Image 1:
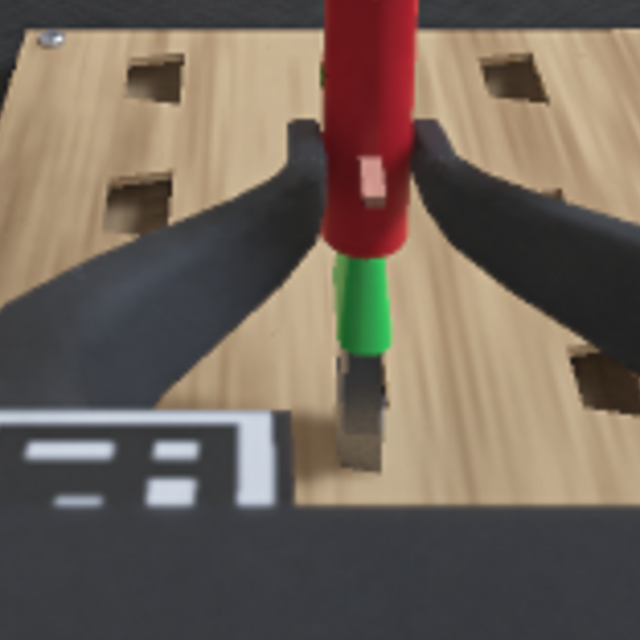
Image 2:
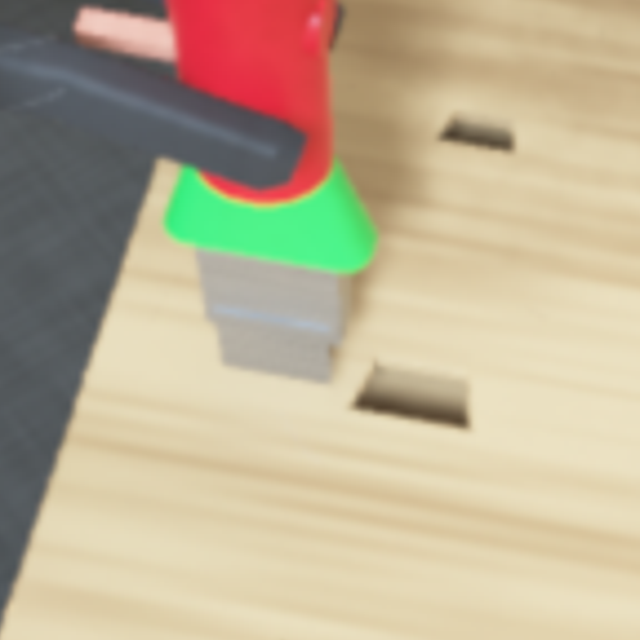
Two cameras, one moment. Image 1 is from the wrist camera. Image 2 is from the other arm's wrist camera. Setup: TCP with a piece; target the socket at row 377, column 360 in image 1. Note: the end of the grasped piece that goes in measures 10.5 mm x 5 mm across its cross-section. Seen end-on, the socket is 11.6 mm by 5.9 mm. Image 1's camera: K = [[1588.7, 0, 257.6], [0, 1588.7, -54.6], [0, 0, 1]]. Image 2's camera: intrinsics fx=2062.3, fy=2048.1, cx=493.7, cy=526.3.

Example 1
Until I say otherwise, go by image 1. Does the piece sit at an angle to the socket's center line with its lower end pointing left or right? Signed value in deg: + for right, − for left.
0
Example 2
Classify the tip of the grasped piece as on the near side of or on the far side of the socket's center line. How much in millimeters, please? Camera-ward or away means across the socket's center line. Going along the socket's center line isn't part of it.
Near side, 13 mm
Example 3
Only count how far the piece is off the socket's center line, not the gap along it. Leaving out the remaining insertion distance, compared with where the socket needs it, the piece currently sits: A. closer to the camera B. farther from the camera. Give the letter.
A
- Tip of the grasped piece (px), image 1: [357, 444]
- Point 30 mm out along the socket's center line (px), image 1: [366, 173]
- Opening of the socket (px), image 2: [415, 391]
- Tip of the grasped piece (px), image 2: [283, 355]
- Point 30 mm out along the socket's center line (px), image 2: [416, 196]
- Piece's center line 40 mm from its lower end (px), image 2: [254, 75]
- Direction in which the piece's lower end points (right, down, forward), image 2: [-0.04, 0.46, 0.89]
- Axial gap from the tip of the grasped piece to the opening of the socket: 0 mm
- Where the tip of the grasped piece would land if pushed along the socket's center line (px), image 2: [283, 356]
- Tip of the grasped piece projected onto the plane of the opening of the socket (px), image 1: [357, 445]
